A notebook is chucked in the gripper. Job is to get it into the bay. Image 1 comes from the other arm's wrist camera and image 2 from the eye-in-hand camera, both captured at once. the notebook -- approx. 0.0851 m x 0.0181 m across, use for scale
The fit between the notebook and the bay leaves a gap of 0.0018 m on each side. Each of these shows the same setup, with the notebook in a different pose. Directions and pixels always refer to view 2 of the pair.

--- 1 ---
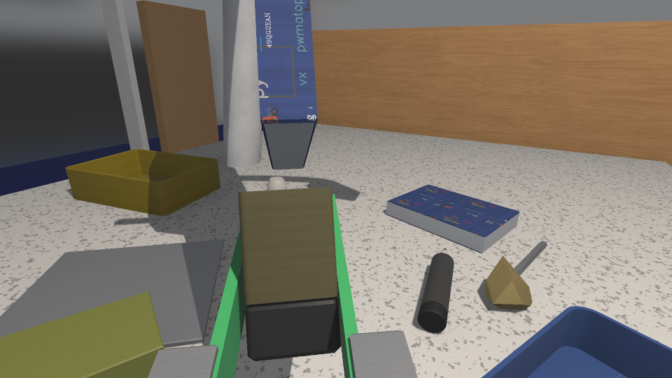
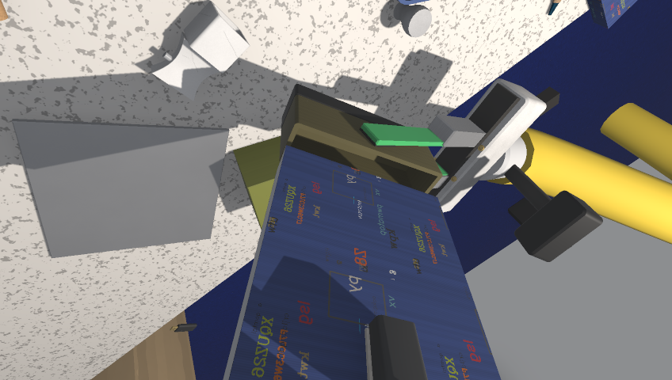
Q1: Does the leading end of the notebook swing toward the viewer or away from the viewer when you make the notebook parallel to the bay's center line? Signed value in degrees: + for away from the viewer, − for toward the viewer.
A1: -4

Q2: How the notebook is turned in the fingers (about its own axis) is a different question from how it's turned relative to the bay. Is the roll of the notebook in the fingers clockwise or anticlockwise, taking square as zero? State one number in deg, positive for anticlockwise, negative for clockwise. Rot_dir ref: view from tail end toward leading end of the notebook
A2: 0

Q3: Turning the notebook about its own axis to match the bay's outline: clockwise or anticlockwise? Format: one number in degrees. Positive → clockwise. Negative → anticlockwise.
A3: 3

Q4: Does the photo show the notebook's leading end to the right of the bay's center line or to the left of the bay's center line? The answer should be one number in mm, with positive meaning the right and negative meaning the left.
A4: -5.2

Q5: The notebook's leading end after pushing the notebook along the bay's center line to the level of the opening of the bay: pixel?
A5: (354, 165)

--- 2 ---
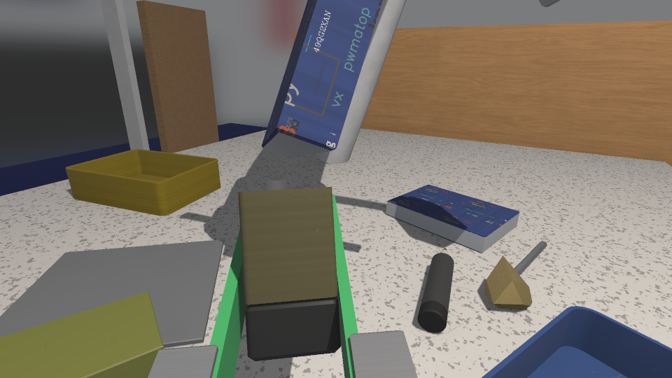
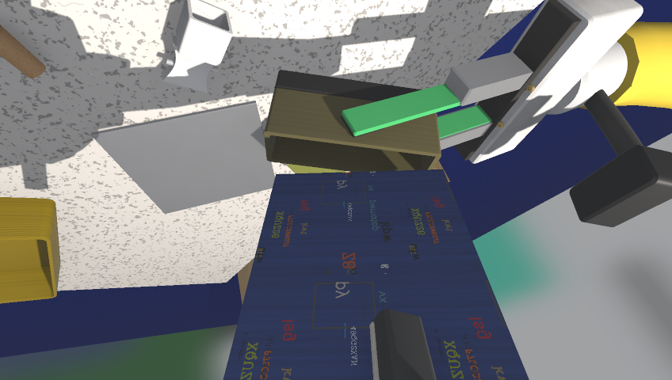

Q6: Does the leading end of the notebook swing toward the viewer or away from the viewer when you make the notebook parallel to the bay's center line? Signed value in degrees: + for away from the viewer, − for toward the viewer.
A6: -20

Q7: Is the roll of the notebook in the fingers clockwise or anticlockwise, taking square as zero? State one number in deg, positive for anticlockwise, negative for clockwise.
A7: 25

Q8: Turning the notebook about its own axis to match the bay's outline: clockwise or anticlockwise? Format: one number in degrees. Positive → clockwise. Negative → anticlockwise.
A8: 10

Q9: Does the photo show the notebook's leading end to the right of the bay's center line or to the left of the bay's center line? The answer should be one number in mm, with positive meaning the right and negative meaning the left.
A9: 5.1

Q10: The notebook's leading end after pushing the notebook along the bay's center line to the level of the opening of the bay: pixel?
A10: (359, 159)
